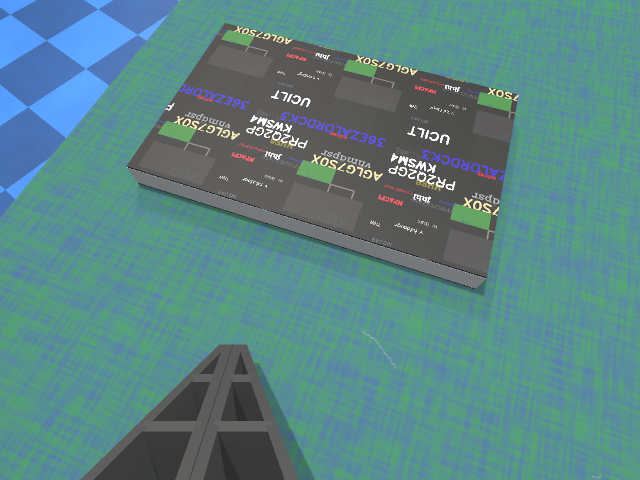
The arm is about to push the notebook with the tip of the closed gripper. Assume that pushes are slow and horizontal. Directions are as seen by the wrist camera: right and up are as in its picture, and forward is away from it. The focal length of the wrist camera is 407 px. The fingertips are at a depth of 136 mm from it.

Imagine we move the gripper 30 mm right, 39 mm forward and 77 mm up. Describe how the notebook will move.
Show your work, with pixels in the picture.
The push goes from (235, 362) to (323, 154).
In the picture, it goes mostly up.
The center of mass is at (332, 138).
The push's line passes through the center of mass.
Pushing up, through the center of mass, slides it with almost no turn.
Answer: It slides along with almost no turn.
